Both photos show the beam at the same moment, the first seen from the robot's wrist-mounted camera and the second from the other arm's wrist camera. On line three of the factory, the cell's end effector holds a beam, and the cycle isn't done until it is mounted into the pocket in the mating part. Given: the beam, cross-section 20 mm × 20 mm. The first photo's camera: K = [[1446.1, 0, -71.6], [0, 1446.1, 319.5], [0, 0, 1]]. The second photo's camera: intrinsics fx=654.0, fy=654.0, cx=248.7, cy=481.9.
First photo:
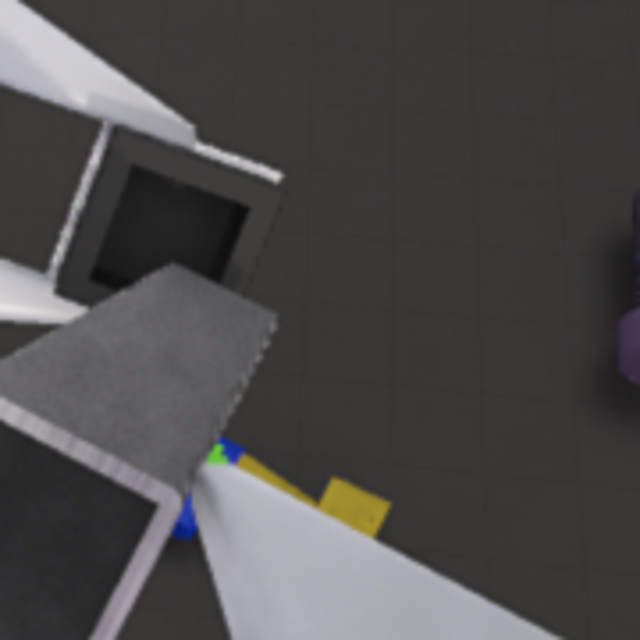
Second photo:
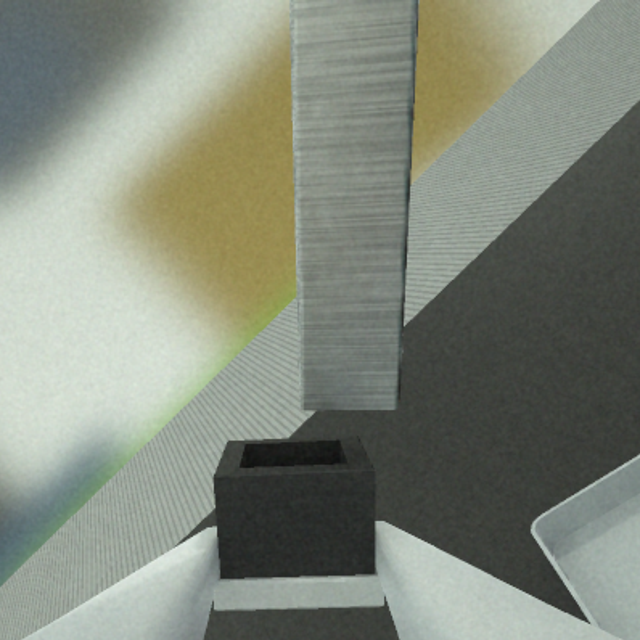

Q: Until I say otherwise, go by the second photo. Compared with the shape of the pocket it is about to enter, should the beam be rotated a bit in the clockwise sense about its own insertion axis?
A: No

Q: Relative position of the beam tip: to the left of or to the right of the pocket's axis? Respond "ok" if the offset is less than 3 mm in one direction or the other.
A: right

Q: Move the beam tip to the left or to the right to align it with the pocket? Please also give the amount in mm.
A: 12.1 mm left

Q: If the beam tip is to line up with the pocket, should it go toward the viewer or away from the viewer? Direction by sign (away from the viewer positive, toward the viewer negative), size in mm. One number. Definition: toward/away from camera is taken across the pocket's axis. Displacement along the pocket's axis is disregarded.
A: -9.5

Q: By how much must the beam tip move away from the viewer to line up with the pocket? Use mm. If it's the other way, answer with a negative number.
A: -9.5

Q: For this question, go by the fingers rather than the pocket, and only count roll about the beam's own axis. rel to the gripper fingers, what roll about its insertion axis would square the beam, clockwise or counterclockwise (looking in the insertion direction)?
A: counterclockwise

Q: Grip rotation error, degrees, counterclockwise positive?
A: -27°

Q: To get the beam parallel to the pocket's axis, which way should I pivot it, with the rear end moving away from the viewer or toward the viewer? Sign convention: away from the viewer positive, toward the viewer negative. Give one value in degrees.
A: 11

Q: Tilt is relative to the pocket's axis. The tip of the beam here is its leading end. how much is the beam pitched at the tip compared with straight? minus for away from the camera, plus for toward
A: -11°

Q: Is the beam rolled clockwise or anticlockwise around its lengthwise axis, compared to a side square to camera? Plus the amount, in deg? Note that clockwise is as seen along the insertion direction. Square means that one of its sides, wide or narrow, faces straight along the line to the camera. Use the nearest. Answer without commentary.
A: 0°

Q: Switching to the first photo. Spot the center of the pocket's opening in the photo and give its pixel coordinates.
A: (168, 243)

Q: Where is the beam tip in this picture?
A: (196, 343)

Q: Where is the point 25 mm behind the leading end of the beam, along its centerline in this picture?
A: (176, 365)

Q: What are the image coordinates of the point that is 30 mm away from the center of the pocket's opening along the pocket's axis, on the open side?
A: (180, 269)

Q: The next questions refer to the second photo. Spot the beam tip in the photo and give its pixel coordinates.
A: (349, 393)

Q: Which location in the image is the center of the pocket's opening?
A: (292, 453)

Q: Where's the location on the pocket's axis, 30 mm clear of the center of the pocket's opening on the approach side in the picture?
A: (286, 302)

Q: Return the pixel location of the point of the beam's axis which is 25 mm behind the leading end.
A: (350, 272)

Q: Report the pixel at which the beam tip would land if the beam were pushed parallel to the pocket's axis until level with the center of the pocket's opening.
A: (349, 441)

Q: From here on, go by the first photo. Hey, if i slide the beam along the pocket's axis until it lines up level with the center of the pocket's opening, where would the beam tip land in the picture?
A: (191, 331)

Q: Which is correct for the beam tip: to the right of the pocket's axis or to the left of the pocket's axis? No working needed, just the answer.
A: right

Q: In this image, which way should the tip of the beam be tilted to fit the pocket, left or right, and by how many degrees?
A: Left, 11 degrees

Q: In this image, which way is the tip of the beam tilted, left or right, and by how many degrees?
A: Right, 11 degrees
